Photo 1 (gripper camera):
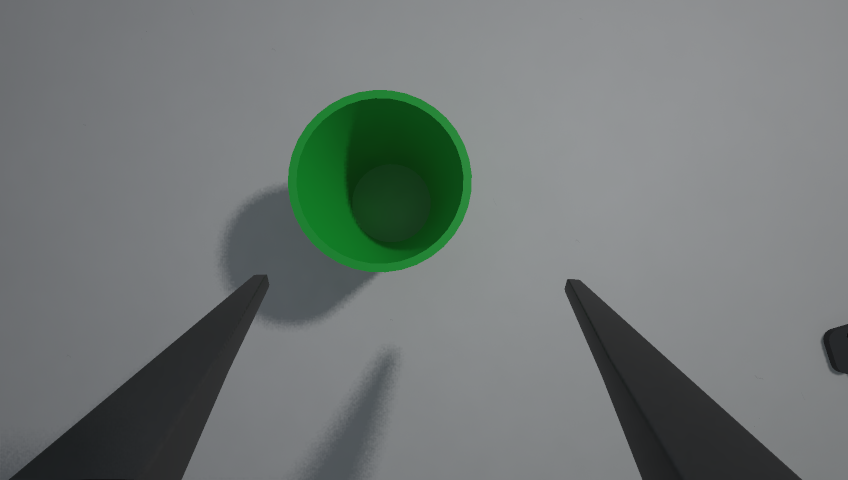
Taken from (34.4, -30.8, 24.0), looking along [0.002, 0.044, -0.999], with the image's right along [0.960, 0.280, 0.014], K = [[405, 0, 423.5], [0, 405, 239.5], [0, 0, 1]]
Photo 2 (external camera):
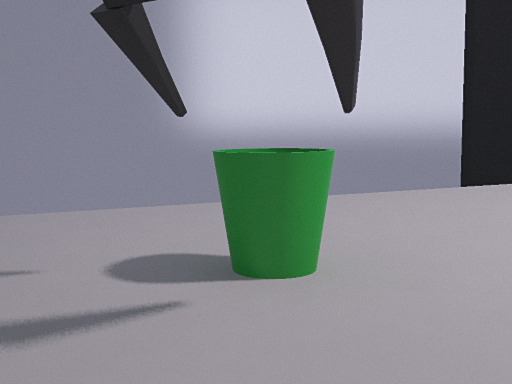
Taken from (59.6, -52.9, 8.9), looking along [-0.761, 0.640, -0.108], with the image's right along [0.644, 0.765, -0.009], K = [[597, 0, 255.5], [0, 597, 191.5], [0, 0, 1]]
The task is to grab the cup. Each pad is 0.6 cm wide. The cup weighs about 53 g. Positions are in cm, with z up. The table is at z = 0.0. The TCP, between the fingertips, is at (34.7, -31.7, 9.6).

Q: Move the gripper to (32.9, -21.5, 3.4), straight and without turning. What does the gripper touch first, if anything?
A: The cup

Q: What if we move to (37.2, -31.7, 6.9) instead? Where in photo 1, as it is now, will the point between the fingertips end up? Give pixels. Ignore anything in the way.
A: (475, 295)

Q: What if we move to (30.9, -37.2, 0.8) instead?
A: (325, 347)
